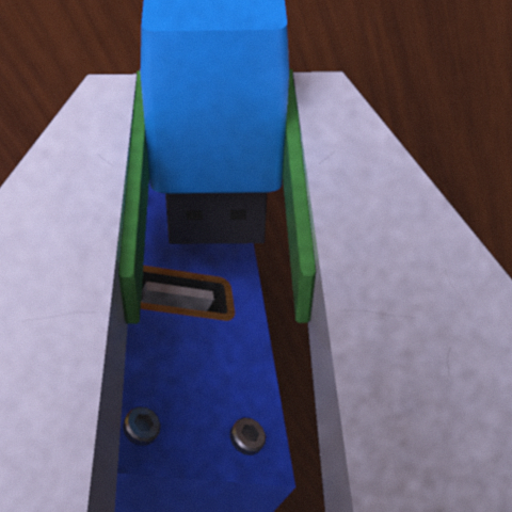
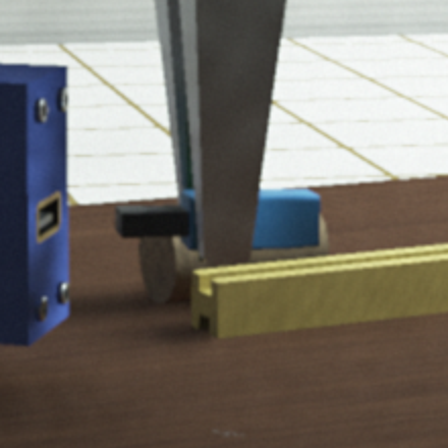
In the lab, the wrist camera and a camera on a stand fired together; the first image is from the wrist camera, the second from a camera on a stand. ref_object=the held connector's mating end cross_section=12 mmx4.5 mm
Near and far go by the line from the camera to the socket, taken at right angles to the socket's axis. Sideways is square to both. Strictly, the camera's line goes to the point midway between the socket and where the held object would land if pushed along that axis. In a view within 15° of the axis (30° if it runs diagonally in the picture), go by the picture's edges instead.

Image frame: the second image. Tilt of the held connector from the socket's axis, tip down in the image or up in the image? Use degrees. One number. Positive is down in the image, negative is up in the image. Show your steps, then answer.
Tip at [117, 221]
30 mm back along its center line: [285, 218]
If it were straight, that would be at [284, 231]
The difference has a component of 13.4 px up in the image
At about 5.7 px/mm, that's 13.4 / 5.7 = 2.4 mm
Its rear end leans asin(2.4 / 30) = 5° that way, so its tip points down in the image
=> +5

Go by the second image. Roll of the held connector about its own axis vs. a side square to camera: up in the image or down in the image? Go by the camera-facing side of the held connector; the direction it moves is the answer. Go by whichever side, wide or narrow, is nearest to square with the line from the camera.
down

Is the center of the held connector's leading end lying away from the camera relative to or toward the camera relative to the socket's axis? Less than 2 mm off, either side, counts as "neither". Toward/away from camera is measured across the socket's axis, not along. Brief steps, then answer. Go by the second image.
The second image: tip at [117, 221], socket at [48, 216]
The first image: tip at [216, 230], socket at [182, 292]
Let g be the gap along the axis, d the offset away from the second image's camera, and s the offset downward in the second image
s ≈ 0.2 mm
In the second image it looks 12.3 mm out along the axis: 0.96 g + 0.29 d = 12.3
In the first image it looks -0.1 mm across the axis (right is positive): -0.96 d - 0.27 s = -0.1
Solving: g = 12.8 mm, d = 0.0 mm
=> neither

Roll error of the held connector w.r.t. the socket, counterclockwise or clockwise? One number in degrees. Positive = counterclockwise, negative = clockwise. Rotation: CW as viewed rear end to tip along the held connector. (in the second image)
-5

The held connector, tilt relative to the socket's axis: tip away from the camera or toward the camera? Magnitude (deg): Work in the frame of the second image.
21 deg toward

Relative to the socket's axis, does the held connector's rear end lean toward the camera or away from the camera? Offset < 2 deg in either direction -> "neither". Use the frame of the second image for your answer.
away

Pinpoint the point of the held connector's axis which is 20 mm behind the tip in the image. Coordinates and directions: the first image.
[215, 114]

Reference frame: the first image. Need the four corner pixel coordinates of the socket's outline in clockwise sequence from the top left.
[137, 270], [224, 283], [228, 314], [138, 302]

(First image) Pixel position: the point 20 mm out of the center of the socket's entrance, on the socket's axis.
[237, 195]

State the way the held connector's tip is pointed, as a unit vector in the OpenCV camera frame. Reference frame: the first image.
[0.02, 0.75, 0.67]

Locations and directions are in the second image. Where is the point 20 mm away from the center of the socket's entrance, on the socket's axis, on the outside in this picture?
[156, 223]

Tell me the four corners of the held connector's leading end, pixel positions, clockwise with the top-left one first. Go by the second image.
[114, 206], [121, 212], [121, 238], [114, 230]

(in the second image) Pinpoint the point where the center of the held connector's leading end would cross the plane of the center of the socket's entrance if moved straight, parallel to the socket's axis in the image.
[48, 218]

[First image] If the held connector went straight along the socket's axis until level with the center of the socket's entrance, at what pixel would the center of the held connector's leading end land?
[182, 291]

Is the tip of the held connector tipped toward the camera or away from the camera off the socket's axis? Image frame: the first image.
away

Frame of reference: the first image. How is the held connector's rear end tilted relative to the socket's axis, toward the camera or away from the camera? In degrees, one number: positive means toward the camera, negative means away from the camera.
+10
